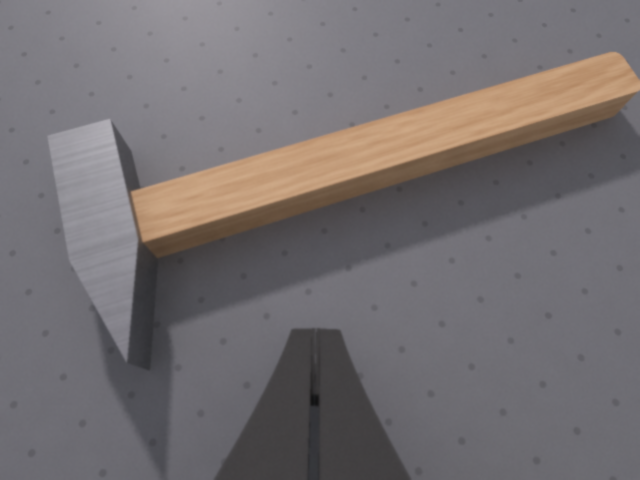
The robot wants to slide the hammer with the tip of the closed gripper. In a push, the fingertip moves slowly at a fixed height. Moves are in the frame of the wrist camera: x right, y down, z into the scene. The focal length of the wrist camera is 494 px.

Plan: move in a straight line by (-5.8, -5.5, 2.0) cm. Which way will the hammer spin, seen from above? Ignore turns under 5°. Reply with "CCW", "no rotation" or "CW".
CCW

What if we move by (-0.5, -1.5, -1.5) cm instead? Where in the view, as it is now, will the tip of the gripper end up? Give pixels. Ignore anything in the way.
(297, 290)

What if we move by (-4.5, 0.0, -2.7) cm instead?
(147, 352)

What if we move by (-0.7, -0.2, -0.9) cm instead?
(293, 332)
